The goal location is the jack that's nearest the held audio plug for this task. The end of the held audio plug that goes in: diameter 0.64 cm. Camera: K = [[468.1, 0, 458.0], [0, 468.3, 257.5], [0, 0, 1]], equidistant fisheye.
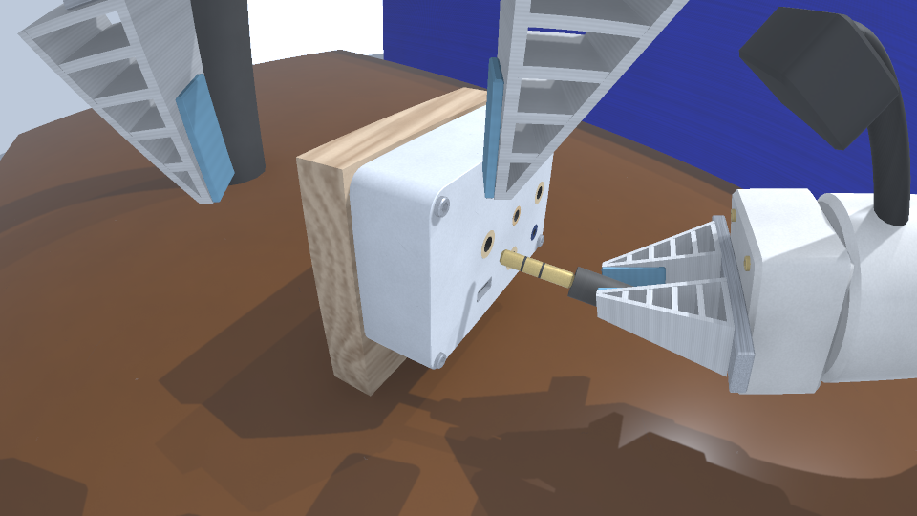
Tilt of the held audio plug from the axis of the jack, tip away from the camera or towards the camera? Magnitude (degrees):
Towards, 11.8 deg

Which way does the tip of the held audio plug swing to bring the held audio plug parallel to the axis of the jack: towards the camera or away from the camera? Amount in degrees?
Away, 11.8 deg

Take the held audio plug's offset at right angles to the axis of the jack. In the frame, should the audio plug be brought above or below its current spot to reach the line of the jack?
Above

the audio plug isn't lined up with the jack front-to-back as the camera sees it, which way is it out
forward, toward the camera

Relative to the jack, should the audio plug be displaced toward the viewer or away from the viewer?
Away from the viewer
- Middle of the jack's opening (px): (488, 244)
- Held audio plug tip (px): (501, 256)
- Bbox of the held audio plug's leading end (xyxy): [499, 250, 503, 261]
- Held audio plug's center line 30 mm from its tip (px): (572, 281)
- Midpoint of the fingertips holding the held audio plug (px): (600, 288)
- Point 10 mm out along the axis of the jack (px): (510, 251)
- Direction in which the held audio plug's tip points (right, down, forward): [-0.92, -0.33, 0.20]
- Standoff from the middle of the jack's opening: 8.5 mm
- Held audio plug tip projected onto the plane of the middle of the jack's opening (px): (482, 249)
